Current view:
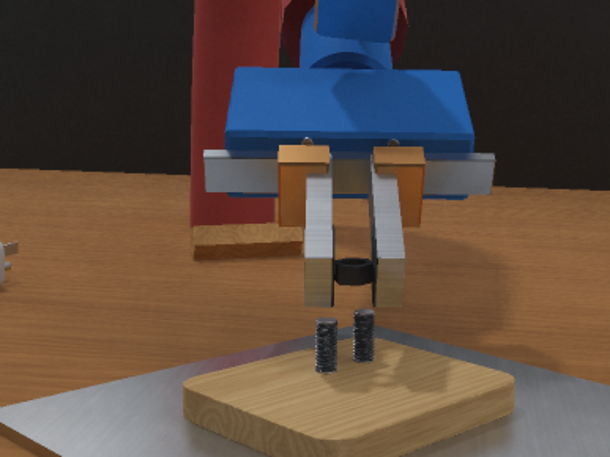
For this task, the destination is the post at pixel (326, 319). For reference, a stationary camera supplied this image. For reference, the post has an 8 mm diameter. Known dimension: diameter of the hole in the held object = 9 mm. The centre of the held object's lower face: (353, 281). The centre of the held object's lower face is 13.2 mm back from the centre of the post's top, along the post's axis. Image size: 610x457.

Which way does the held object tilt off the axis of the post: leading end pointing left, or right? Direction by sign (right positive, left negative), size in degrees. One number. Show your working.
Leading end at (353, 281)
10 mm back along its center line: (353, 253)
If it were straight, that would be at (354, 252)
The difference has a component of 0.4 px left
At about 2.87 px/mm, that's 0.4 / 2.87 = 0.1 mm
Its upper end leans asin(0.1 / 10) = 1° that way, so its leading end points right
Answer: +1
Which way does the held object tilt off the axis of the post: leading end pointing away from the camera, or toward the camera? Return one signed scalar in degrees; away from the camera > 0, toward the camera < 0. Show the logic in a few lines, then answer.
If it were straight, the held object would be seen about 78° from end-on
It's seen about 75° from end-on
Its upper end leans 78 - 75 = 3° toward the camera, so its leading end points away from the camera
Answer: +3
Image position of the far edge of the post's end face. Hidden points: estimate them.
(326, 317)
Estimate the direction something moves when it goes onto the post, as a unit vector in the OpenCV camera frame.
[-0.02, 1.00, 0.08]
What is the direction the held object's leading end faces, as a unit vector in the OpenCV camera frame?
[-0.01, 0.99, 0.13]
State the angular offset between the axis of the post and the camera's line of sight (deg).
76
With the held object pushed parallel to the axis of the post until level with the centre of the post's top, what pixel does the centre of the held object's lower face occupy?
(353, 318)
